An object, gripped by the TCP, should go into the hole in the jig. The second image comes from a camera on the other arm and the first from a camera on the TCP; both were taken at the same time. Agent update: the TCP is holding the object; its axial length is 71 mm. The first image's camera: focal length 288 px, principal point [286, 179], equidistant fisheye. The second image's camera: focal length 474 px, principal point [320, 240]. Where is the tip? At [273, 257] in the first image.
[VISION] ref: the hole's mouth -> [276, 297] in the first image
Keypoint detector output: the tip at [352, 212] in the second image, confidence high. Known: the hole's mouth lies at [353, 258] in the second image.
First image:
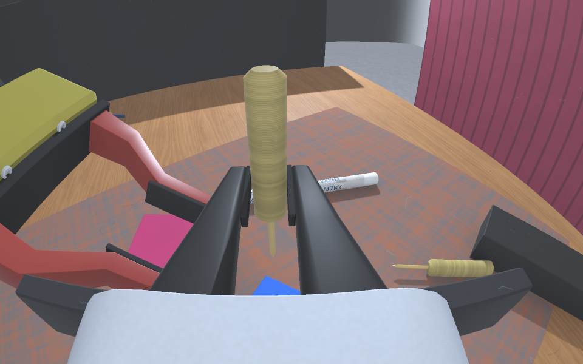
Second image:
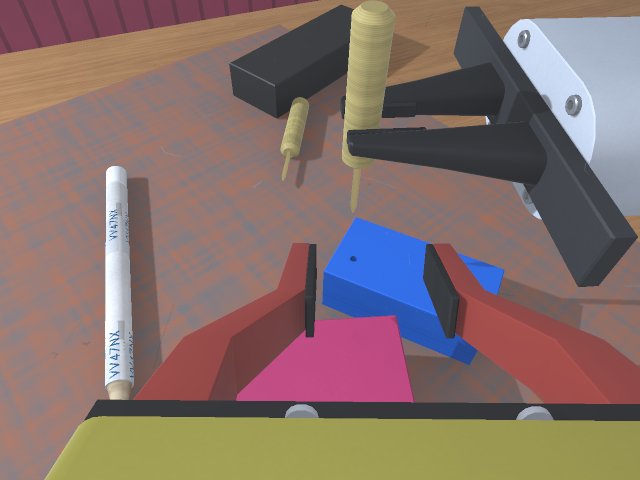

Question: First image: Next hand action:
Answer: Move the object 2.4 mm closer to the camera. Then guide it straight in.
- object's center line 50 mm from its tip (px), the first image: [267, 143]
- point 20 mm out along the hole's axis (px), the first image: [275, 272]
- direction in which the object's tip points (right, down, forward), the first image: [0.00, 0.80, 0.61]
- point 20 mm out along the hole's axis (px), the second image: [357, 224]
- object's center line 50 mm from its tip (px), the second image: [366, 85]
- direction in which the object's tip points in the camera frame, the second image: [-0.02, 0.65, 0.76]
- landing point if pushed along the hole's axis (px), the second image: [347, 260]
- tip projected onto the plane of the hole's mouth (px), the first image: [275, 292]
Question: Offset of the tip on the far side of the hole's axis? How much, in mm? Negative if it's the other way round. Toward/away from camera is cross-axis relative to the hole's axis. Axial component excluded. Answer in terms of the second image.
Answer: -1.1
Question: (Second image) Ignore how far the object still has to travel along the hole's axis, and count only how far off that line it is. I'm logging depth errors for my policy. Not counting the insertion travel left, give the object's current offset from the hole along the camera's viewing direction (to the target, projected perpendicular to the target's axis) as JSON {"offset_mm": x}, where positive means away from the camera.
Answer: {"offset_mm": -1.1}
